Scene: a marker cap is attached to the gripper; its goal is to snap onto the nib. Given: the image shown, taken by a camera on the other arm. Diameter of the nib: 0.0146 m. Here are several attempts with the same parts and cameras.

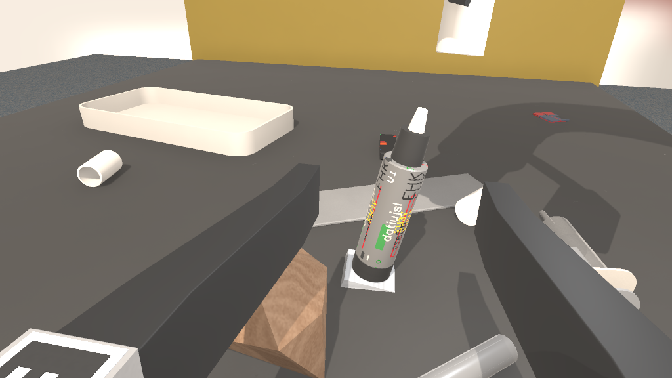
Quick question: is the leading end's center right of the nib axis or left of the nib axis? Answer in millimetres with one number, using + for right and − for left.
7
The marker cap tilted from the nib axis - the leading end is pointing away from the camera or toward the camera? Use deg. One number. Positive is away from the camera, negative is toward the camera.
-5
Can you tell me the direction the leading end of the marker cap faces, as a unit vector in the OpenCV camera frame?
[-0.09, 0.93, 0.35]

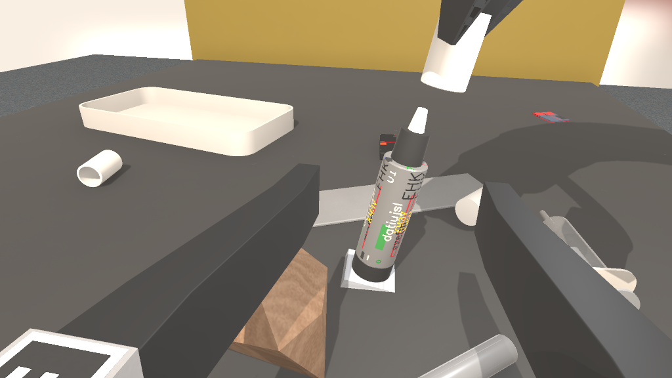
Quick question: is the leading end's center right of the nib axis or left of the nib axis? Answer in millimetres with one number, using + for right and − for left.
5
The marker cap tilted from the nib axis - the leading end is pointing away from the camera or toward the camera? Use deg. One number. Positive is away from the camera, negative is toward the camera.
-2
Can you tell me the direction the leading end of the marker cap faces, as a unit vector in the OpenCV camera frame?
[-0.20, 0.88, 0.43]
